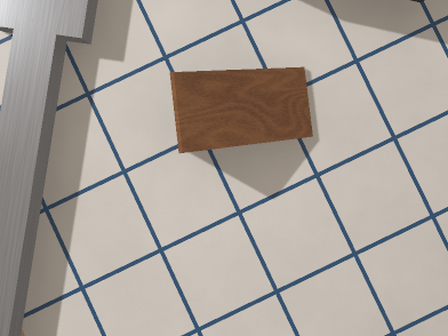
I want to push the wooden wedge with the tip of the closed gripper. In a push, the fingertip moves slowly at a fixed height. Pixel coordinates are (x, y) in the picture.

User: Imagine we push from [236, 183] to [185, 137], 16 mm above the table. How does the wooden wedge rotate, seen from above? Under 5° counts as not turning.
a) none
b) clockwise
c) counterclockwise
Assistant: b
